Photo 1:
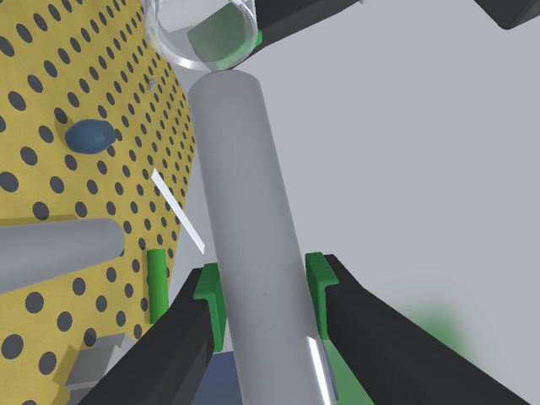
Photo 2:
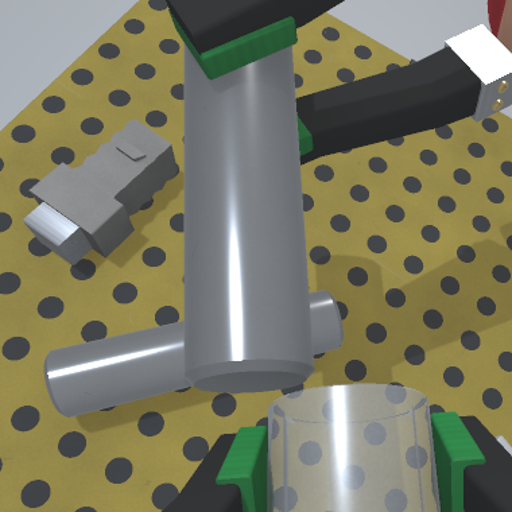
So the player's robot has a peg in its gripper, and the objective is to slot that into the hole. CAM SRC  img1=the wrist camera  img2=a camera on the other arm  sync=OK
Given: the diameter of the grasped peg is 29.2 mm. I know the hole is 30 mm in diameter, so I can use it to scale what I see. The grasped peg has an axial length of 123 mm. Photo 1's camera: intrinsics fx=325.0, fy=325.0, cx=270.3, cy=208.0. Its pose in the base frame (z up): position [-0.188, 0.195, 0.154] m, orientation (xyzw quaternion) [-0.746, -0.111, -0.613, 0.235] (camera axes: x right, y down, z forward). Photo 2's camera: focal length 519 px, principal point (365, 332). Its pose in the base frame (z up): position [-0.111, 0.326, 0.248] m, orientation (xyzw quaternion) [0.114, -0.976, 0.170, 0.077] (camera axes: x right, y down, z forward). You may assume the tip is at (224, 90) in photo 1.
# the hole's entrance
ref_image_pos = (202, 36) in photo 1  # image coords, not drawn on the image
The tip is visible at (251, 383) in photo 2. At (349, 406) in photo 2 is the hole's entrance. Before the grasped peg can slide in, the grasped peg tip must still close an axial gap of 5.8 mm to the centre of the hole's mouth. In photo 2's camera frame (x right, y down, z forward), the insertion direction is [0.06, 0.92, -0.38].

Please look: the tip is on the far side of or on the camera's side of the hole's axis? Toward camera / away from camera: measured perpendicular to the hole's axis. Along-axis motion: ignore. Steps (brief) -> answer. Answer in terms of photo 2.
Photo 2: tip at (251, 383), hole at (349, 406)
Photo 1: tip at (224, 90), hole at (202, 36)
Let g be the gap along the axis, d the offset away from photo 2's camera, and s the offset to the right in photo 2
s ≈ -22.3 mm
In photo 2 it looks 6.5 mm out along the axis: 0.97 g - 0.24 d - 0.02 s = 6.5
In photo 1 it looks 6.9 mm across the axis (right is positive): -0.97 d - 0.26 s = 6.9
Solving: g = 6.0 mm, d = -1.1 mm
So: camera's side

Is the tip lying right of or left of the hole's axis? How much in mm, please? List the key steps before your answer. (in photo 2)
Tip at (251, 383), hole at (349, 406)
Gap along the axis ≈ 5.8 mm
Pushed straight in, it lands at (250, 407)
Its miss has a component of 98.2 px left
Scale that way ≈ 4.41 px/mm
Offset = 98.2 / 4.41 = 22.3 mm
So: left, 22.3 mm

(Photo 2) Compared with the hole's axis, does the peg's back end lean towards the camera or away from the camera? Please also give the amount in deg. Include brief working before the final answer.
Tip at (251, 383)
50 mm back along its center line: (244, 190)
If it were straight, that would be at (255, 202)
The difference has a component of 13.0 px towards the camera
At about 2.42 px/mm, that's 13.0 / 2.42 = 5.4 mm
Its back end leans asin(5.4 / 50) = 6° that way, so its tip points away from the camera
So: towards, 6°

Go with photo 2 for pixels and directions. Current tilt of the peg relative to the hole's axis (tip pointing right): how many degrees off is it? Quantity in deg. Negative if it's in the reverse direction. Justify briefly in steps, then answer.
Tip at (251, 383)
50 mm back along its center line: (244, 190)
If it were straight, that would be at (255, 202)
The difference has a component of 9.0 px left
At about 3.92 px/mm, that's 9.0 / 3.92 = 2.3 mm
Its back end leans asin(2.3 / 50) = 3° that way, so its tip points right
So: 3

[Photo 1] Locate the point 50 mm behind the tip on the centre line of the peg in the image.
(249, 210)

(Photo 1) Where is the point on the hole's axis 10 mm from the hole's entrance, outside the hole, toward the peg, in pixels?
(204, 62)

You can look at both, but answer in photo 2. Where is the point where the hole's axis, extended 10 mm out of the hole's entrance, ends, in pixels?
(347, 365)

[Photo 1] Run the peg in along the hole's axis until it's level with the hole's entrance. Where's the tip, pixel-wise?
(223, 77)

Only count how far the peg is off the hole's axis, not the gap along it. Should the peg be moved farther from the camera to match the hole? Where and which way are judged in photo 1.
No

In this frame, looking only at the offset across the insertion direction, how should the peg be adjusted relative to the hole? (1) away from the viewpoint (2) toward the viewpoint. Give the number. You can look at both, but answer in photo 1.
2

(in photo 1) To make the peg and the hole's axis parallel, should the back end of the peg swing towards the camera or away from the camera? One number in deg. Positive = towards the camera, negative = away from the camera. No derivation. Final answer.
1
